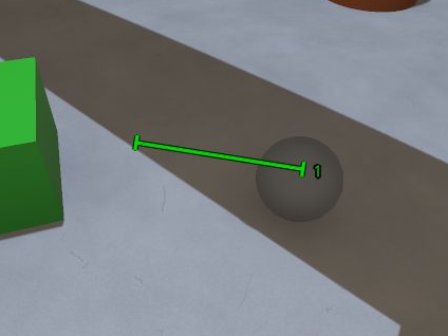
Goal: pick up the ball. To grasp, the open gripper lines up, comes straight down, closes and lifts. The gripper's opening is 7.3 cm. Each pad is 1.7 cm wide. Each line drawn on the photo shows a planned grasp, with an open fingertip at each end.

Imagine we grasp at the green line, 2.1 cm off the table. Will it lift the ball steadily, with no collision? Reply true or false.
false
